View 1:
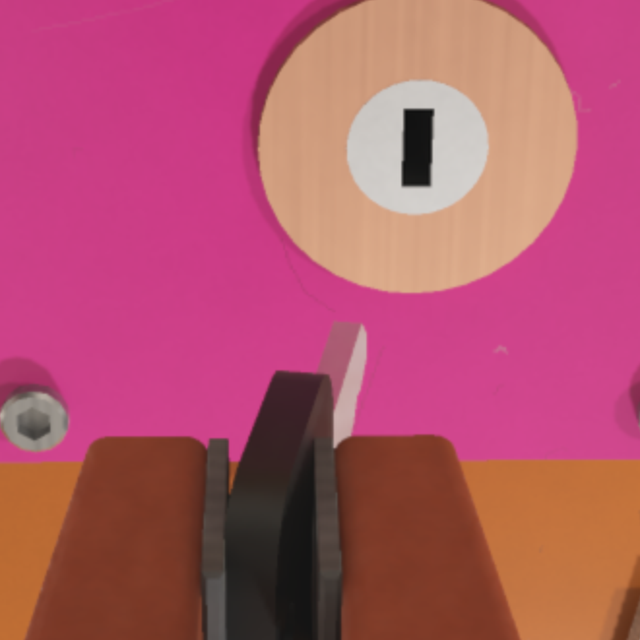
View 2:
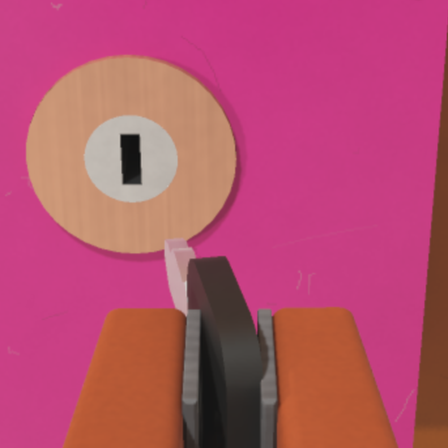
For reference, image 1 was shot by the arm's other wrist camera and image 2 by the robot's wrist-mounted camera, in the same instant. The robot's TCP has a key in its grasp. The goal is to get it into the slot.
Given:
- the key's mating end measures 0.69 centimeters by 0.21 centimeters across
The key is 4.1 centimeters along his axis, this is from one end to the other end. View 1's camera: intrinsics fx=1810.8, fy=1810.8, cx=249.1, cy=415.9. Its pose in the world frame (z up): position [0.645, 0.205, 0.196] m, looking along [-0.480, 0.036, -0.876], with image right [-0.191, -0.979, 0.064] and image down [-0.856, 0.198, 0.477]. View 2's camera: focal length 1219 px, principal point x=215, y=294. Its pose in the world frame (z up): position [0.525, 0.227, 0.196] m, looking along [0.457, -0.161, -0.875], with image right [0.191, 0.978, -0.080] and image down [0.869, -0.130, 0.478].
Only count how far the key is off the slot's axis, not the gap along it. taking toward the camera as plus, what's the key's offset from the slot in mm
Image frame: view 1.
-2.0 mm

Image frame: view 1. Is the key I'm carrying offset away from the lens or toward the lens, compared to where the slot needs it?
It's offset away from the lens.

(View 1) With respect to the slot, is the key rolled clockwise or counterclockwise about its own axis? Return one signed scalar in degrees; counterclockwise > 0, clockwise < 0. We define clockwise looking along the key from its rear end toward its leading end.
0

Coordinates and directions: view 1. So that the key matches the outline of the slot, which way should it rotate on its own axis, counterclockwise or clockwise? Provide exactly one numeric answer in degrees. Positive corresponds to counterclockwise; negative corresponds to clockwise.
0

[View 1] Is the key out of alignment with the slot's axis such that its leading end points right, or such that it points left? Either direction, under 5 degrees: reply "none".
Right

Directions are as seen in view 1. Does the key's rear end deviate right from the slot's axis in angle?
No

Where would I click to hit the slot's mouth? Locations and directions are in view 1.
x=417, y=148

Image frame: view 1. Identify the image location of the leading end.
x=352, y=345

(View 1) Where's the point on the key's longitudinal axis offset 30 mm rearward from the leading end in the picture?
x=283, y=565

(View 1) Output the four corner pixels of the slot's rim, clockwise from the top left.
x=403, y=108, x=434, y=108, x=430, y=187, x=401, y=187

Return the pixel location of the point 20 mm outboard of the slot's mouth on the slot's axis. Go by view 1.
x=435, y=233

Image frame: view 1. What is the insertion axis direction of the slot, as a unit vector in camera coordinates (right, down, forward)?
[0.01, -0.48, 0.88]

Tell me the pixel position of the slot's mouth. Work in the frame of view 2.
x=131, y=159

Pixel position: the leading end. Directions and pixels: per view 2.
x=173, y=247

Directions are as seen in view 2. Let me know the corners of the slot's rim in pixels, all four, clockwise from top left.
x=119, y=133, x=139, y=133, x=142, y=184, x=122, y=184

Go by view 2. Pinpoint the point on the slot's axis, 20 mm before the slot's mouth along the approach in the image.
x=120, y=221

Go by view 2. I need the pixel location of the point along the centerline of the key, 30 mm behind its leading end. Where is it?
x=221, y=386

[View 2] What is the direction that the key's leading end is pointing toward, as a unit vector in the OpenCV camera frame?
[-0.17, -0.46, 0.87]

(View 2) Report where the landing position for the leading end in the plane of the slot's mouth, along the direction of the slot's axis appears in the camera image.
x=183, y=137

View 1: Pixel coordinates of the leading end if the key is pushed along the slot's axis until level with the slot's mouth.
x=337, y=182
